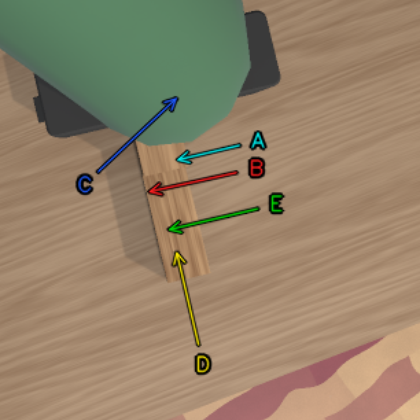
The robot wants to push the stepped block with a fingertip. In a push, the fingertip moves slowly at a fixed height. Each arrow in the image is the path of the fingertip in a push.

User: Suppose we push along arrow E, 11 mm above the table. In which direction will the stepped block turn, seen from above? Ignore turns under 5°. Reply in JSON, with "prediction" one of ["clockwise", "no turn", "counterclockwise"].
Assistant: {"prediction": "clockwise"}
